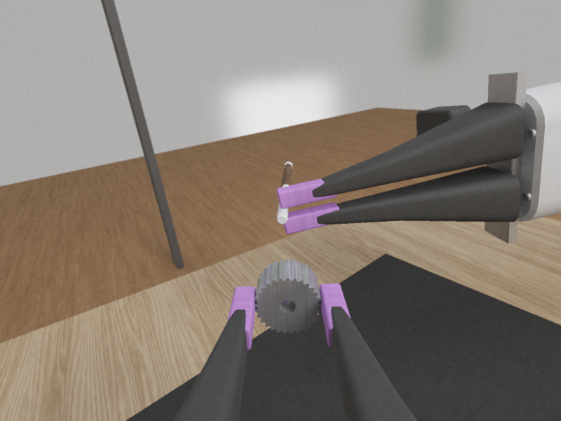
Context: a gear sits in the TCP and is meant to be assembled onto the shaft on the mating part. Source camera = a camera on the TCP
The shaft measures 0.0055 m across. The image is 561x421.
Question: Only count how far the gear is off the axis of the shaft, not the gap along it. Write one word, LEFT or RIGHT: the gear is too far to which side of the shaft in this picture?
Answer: RIGHT
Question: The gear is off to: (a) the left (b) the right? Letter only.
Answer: b
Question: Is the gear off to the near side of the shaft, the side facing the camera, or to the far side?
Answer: far
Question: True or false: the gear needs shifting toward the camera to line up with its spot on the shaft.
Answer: True
